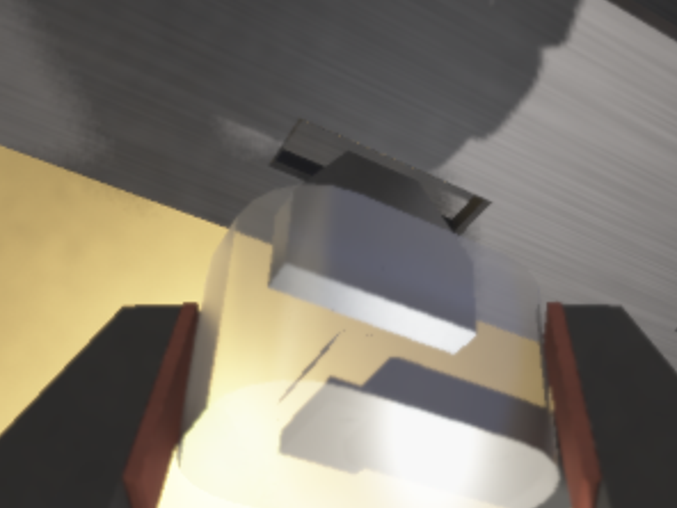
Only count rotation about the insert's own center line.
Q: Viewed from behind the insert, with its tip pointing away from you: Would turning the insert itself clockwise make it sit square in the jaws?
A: No
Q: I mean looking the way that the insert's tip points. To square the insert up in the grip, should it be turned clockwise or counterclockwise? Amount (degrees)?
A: Counterclockwise, 31°
